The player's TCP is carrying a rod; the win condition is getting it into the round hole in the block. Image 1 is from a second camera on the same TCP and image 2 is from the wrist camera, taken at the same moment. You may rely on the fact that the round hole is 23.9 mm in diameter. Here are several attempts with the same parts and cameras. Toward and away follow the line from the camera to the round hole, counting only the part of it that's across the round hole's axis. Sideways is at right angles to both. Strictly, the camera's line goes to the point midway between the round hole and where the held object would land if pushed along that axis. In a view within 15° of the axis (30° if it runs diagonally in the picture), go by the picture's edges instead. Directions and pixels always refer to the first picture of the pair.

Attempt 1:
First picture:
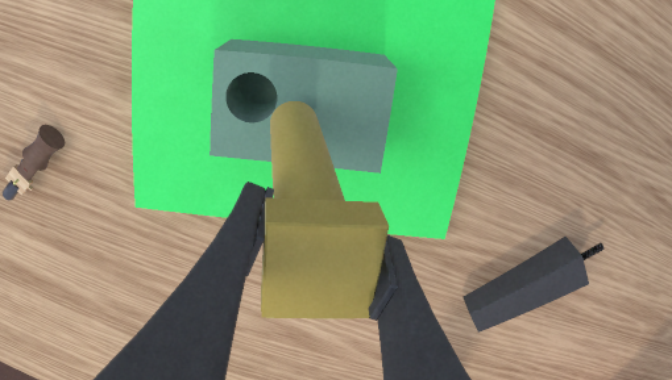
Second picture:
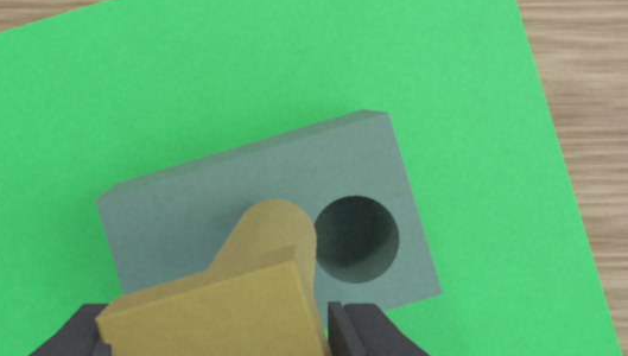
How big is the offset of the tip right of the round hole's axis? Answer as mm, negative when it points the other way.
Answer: 22.0

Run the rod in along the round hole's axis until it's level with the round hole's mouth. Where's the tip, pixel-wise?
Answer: (294, 118)

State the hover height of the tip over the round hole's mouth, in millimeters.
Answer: 8.9

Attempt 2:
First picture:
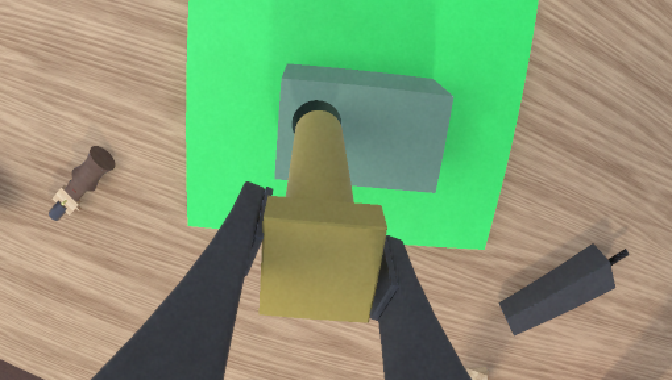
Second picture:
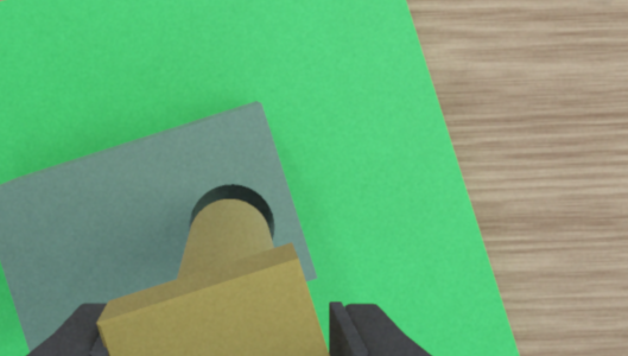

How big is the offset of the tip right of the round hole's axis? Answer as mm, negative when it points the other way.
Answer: 0.9

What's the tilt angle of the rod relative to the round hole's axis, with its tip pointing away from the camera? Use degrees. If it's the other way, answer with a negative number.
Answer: 0

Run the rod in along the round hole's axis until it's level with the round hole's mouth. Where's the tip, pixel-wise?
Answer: (318, 123)

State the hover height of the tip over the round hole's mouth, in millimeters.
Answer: 15.8

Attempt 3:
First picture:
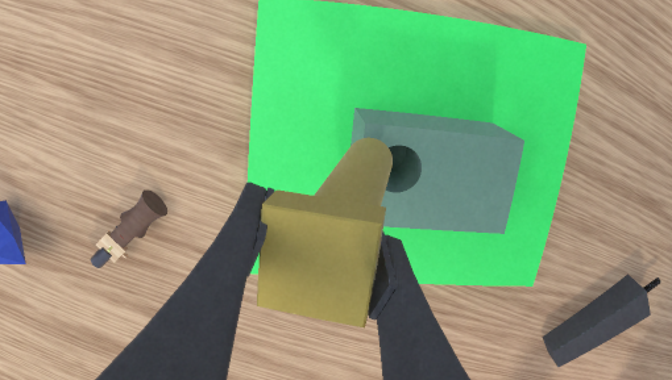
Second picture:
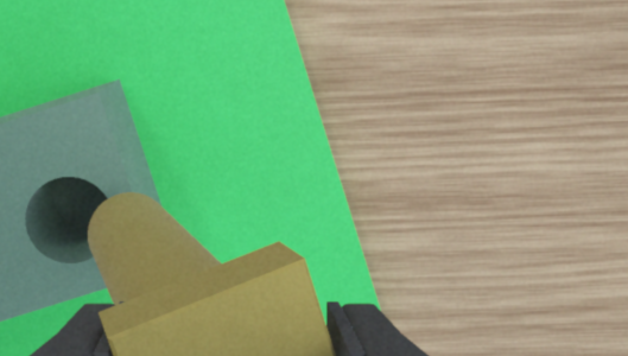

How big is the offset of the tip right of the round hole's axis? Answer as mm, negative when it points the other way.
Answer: -9.4

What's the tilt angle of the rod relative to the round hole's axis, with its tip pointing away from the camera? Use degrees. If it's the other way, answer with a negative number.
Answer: 10

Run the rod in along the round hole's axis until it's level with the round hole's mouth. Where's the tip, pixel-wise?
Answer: (366, 154)

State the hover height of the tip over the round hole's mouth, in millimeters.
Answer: 10.8

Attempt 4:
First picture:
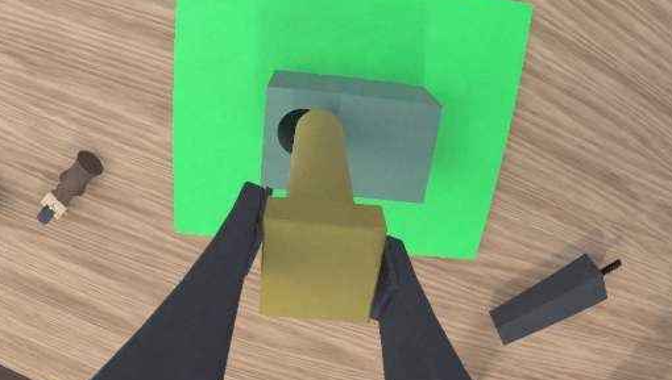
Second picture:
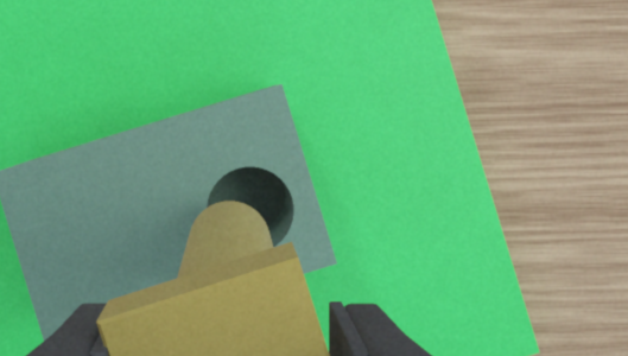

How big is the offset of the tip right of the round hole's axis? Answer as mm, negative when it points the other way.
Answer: 7.6

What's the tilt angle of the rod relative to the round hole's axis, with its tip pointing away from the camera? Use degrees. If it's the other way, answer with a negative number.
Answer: 0

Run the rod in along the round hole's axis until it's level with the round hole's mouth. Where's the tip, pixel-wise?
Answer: (319, 125)

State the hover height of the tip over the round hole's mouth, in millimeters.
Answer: 11.0

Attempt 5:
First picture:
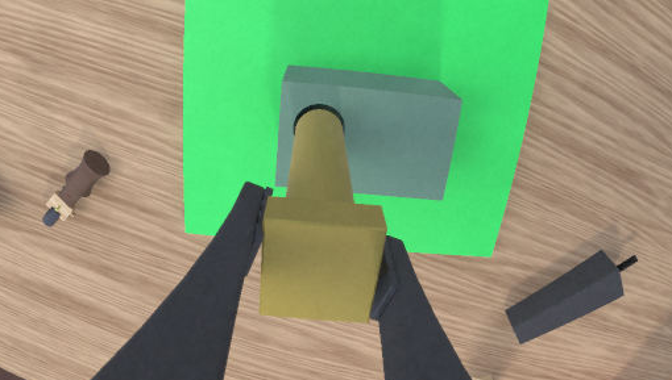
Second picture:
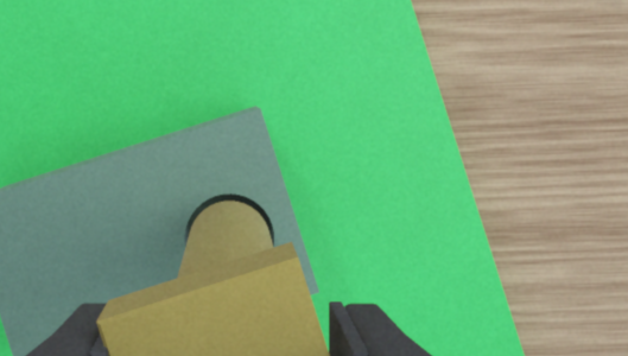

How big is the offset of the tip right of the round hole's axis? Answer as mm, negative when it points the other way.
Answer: 0.0

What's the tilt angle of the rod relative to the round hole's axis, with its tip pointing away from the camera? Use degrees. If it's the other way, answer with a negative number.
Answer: 0

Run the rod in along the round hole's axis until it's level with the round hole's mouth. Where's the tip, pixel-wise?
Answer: (319, 129)

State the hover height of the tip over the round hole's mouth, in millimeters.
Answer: 4.7
